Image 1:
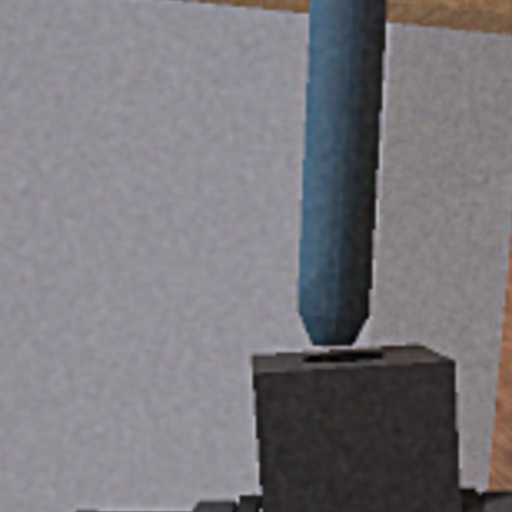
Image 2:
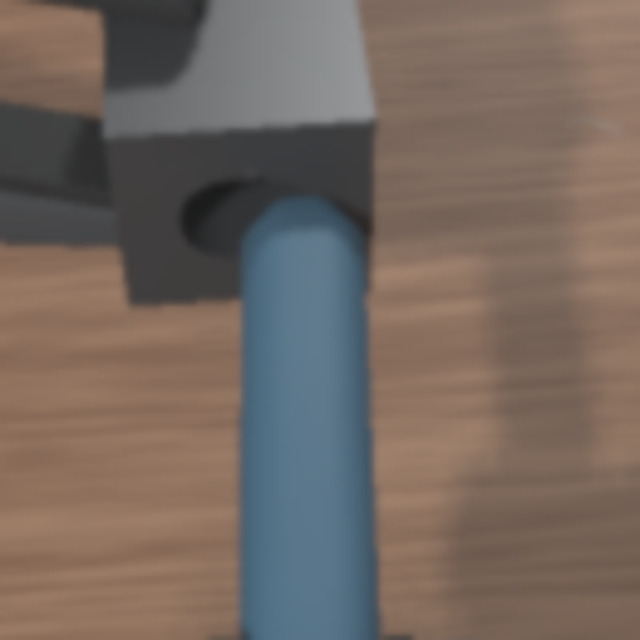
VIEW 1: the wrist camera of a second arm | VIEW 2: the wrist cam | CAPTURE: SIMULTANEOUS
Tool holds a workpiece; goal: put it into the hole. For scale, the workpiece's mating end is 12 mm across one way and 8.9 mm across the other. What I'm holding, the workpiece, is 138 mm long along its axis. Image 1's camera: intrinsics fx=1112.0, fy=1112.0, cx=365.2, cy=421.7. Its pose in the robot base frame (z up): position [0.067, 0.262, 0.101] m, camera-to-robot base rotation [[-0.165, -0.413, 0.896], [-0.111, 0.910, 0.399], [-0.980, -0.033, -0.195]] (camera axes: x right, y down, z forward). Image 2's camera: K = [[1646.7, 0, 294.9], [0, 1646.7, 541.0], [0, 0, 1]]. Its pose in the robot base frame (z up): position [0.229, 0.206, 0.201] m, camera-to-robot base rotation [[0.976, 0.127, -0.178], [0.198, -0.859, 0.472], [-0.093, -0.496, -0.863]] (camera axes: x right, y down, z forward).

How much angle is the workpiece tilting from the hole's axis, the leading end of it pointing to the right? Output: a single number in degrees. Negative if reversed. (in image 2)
+4
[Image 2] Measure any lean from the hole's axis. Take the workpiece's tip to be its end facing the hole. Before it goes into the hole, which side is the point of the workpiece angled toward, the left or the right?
It's angled toward the right.
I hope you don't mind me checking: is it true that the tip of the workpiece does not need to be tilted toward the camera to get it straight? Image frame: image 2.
Yes
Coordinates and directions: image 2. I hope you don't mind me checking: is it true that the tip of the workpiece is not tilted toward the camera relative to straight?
No
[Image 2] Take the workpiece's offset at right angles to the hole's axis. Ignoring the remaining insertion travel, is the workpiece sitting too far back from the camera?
No.
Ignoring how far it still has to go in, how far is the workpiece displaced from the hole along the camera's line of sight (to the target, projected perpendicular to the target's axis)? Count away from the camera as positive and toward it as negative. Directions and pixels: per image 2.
-1 mm
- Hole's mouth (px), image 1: x=344, y=357
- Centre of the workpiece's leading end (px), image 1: x=331, y=343
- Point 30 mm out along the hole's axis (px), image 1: x=329, y=102
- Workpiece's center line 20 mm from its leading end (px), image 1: x=339, y=180
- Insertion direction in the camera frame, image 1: [0.06, 0.99, 0.15]
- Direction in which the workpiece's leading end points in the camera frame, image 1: [-0.06, 0.98, 0.21]
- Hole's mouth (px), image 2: x=245, y=218
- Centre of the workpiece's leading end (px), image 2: x=302, y=216
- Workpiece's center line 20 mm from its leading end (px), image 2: x=305, y=381
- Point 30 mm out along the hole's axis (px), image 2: x=266, y=450
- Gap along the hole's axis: 1 mm
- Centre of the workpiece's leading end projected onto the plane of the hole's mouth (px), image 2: x=301, y=207
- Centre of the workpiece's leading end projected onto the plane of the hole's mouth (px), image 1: x=332, y=354
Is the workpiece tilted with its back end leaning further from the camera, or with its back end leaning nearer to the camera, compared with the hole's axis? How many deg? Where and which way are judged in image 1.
4° nearer
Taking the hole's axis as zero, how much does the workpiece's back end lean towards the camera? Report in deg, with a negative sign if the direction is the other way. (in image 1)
+4
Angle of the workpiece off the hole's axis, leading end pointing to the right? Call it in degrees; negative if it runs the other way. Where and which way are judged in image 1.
-6
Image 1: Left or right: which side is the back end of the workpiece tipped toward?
Right
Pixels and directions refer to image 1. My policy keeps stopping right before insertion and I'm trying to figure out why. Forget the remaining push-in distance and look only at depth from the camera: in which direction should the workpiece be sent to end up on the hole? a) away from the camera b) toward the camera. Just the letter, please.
b
